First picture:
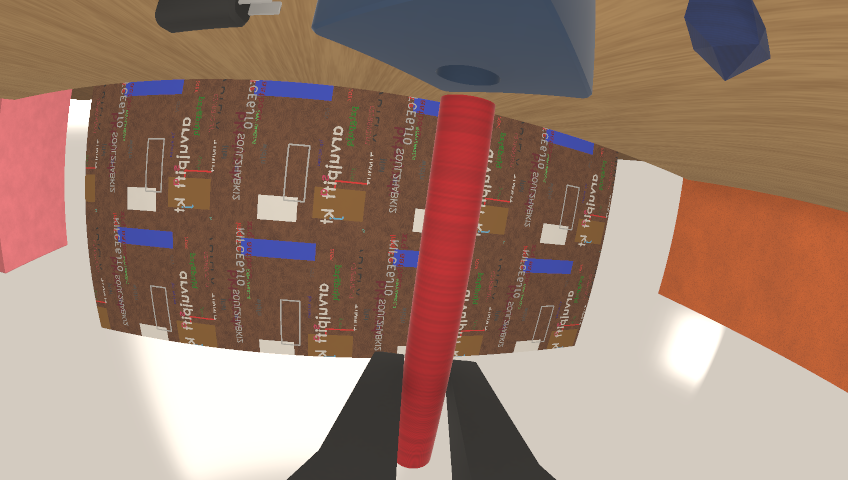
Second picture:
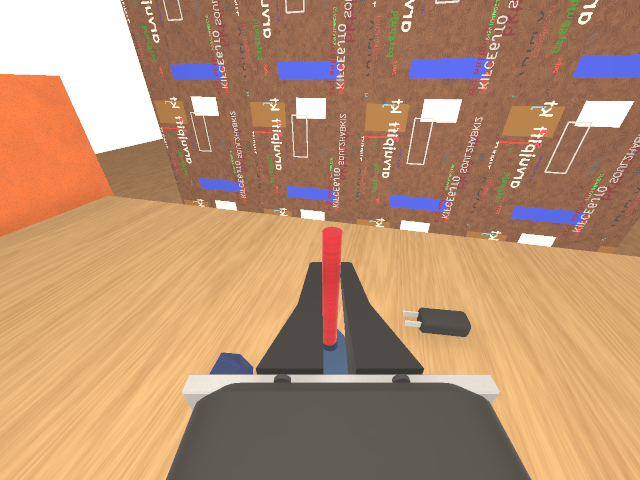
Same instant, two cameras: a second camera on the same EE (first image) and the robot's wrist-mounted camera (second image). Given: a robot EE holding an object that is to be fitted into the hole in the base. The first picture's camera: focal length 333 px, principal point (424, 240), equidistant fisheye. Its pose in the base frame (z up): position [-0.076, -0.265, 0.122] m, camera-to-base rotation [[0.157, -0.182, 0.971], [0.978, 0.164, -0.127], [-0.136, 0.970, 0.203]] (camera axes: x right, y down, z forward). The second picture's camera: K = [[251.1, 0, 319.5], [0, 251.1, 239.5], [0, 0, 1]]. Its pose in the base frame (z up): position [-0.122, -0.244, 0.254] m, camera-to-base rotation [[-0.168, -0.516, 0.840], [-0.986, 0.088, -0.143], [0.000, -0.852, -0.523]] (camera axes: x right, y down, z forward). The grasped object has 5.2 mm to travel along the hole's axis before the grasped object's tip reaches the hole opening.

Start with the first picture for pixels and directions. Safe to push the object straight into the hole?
Yes. It's lined up and straight, so push it straight in.
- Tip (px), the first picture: (468, 101)
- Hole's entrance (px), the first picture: (468, 76)
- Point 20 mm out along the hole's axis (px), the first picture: (453, 179)
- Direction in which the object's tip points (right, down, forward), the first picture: [0.14, -0.97, -0.20]
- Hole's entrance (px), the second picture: (329, 343)
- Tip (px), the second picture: (329, 338)
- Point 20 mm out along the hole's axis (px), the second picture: (330, 323)
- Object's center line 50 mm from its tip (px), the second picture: (330, 282)
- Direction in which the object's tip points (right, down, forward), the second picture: [0.00, 0.85, 0.52]
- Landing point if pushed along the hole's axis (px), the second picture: (328, 343)
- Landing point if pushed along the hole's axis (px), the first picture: (471, 75)
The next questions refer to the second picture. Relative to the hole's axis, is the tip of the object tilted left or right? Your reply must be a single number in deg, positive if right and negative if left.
0.0
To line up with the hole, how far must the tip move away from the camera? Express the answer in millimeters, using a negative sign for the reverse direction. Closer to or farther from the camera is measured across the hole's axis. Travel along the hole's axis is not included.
0
